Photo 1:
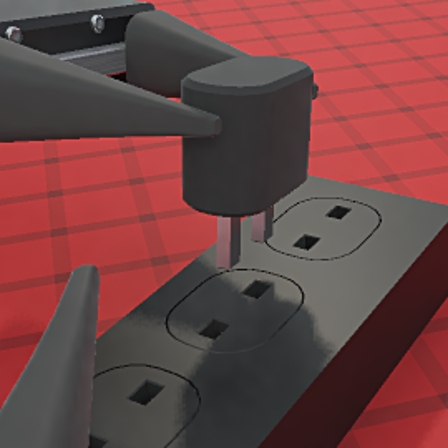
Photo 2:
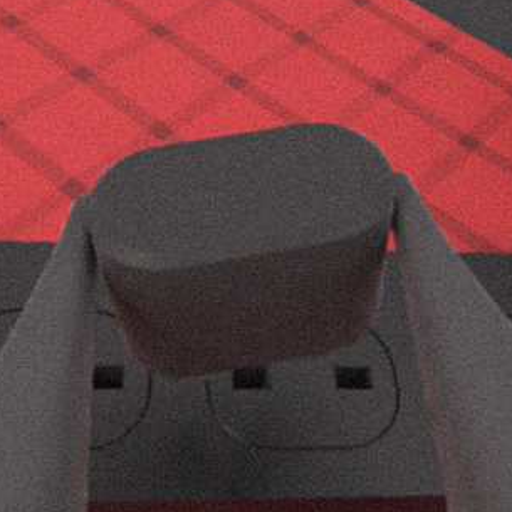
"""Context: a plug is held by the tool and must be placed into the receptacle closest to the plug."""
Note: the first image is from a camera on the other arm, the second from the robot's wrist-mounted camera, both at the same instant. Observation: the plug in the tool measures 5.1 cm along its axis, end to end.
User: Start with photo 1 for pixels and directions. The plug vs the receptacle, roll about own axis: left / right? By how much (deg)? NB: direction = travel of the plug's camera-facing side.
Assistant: Right, 6.7°

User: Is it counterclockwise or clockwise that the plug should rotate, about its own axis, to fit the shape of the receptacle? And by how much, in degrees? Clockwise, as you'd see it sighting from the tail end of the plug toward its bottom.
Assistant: Clockwise, 6.7°

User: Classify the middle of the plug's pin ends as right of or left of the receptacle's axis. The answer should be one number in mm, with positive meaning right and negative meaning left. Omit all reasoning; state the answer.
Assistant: 4.2

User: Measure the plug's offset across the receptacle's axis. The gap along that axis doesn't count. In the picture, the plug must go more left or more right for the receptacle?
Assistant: More left

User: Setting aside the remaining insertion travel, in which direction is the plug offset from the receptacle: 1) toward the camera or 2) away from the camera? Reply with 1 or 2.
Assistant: 2

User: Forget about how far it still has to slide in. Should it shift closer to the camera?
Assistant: Yes

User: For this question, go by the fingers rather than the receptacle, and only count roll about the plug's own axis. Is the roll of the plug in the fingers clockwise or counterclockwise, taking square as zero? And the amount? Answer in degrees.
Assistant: Counterclockwise, 6.7°

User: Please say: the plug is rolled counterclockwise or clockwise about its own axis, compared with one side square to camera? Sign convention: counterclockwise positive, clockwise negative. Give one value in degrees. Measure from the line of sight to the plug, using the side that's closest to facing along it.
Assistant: -25.5

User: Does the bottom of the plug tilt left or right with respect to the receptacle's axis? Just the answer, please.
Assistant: Left

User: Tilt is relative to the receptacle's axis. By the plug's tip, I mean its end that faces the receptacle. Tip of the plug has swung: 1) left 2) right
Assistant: 1

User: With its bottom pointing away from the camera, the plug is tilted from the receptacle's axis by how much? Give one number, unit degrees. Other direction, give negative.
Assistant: -7.5
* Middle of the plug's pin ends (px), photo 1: [245, 252]
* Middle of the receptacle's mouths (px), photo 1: [236, 308]
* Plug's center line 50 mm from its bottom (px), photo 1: [250, 75]
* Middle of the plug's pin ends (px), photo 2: [254, 362]
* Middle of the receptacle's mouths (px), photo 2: [302, 377]
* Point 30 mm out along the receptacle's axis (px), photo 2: [330, 294]
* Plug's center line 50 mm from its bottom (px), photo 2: [241, 190]
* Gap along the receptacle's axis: 11.3 mm
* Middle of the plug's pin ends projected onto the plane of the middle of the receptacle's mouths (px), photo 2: [248, 391]
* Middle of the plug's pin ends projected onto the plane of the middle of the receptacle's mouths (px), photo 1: [248, 284]
